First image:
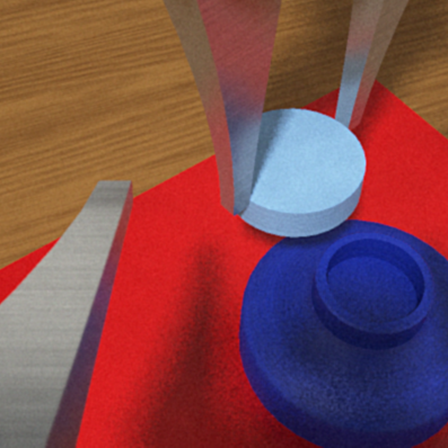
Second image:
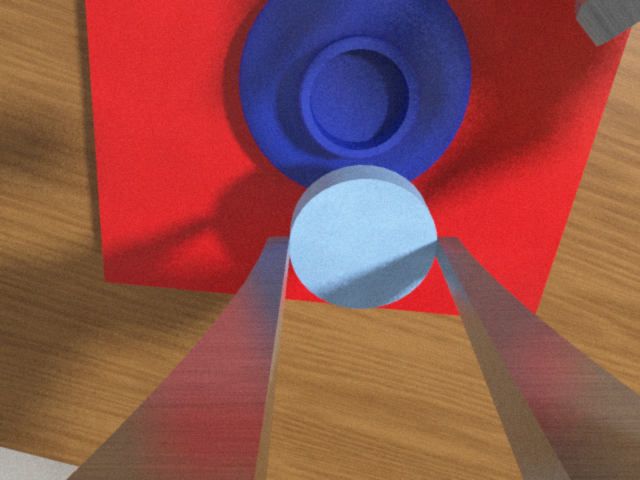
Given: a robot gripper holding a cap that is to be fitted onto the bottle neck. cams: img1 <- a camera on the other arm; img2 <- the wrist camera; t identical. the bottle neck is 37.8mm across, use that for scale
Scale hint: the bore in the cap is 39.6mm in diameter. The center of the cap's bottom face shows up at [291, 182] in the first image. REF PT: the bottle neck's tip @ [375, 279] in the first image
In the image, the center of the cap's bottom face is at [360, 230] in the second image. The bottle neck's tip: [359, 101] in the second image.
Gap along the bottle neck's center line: 13.6 mm

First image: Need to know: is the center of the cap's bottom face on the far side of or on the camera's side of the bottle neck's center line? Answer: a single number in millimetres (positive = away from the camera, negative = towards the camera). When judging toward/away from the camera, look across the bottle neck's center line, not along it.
+19.3

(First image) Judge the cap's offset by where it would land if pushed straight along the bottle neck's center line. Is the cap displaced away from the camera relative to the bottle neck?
Yes
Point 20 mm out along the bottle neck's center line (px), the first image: [387, 242]

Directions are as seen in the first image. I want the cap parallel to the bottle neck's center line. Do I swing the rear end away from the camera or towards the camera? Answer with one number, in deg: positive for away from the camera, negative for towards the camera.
-1
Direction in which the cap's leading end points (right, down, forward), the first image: [-0.01, 0.65, 0.76]
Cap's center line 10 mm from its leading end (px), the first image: [293, 161]

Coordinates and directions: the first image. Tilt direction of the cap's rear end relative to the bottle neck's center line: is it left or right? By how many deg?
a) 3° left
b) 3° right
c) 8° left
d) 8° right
a

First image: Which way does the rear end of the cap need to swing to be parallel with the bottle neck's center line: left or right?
Right
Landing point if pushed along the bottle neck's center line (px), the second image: [357, 214]
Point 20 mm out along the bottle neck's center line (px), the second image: [364, 114]

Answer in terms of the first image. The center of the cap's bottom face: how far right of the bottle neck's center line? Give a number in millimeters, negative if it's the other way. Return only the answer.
-32.7

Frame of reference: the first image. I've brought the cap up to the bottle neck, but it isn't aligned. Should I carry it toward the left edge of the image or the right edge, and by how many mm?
The right edge, 32.7 mm
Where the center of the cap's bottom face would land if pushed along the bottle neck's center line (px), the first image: [287, 208]
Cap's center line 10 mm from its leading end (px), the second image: [362, 245]
